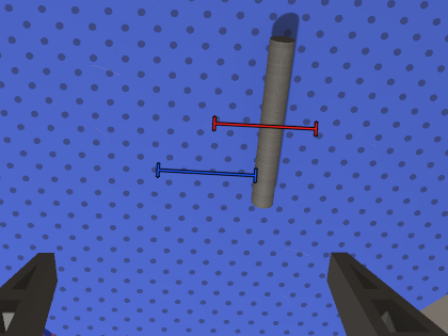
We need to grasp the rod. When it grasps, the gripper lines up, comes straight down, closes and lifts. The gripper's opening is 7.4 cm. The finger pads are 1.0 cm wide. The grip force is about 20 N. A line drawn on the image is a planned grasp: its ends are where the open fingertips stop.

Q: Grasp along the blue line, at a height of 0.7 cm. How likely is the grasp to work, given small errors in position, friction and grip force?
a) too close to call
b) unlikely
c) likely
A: b
